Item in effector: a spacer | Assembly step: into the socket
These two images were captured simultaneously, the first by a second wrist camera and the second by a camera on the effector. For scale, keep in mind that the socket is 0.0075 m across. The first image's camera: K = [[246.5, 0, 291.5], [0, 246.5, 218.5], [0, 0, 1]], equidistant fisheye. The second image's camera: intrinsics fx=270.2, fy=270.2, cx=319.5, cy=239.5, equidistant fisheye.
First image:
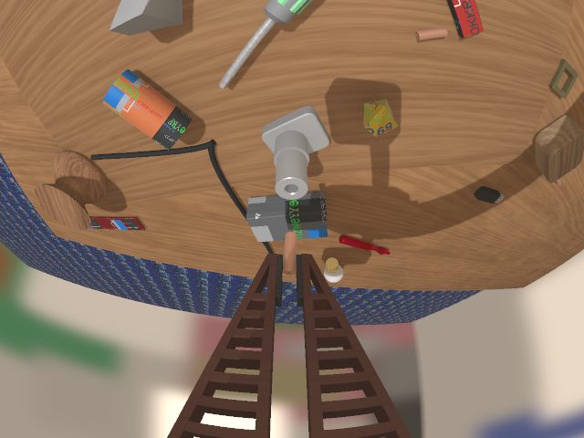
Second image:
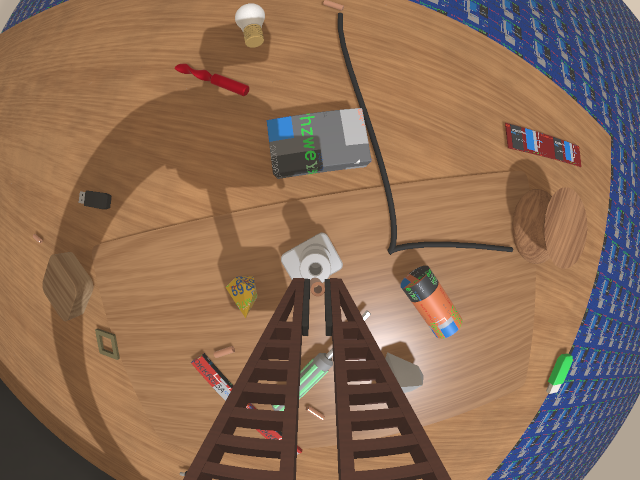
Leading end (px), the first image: (291, 234)
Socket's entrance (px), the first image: (291, 189)
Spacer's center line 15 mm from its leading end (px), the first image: (289, 263)
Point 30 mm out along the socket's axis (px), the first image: (291, 234)
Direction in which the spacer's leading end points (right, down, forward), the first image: [0.07, -0.88, 0.48]
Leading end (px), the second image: (315, 283)
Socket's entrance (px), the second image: (315, 269)
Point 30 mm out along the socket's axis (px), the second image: (314, 280)
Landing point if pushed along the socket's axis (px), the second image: (315, 271)
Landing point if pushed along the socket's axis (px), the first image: (291, 187)
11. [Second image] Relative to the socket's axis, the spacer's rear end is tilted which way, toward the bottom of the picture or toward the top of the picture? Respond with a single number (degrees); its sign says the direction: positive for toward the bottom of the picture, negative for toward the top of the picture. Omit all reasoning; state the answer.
-7
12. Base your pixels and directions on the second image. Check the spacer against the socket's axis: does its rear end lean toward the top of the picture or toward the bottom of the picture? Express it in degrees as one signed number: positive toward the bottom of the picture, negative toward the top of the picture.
-7
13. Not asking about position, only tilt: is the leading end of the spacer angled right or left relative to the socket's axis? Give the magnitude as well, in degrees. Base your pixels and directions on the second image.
Left, 4°
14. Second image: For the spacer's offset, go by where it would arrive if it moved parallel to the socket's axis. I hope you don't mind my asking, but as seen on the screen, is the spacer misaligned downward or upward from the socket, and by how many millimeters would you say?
Downward, 1 mm
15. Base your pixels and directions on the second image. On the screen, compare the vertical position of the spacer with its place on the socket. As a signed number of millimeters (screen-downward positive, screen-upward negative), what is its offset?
+1 mm
